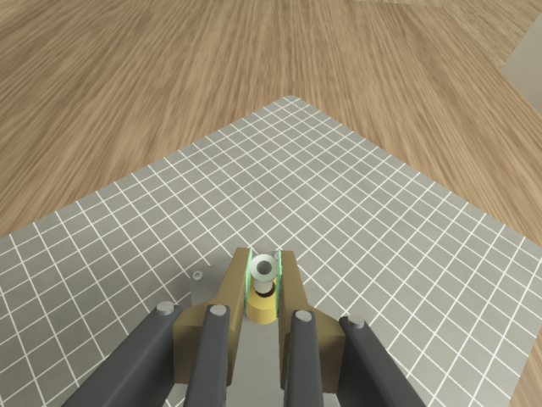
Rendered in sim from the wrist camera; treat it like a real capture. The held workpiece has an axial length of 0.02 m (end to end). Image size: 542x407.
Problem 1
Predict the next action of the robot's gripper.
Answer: Shift the held workpiece 1.0 mm right and 1.0 mm towards the camera. Then push it straight in.
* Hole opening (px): (264, 286)
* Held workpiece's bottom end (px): (263, 283)
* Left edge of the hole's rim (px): (254, 286)
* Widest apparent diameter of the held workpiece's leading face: 19 px
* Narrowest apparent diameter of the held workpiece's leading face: 18 px
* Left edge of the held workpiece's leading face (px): (253, 283)
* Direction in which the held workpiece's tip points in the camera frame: [-0.05, 0.60, 0.80]
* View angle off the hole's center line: 20°
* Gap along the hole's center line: 1.6 mm
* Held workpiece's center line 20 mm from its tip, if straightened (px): (264, 267)
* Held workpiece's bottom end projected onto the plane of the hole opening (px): (262, 284)
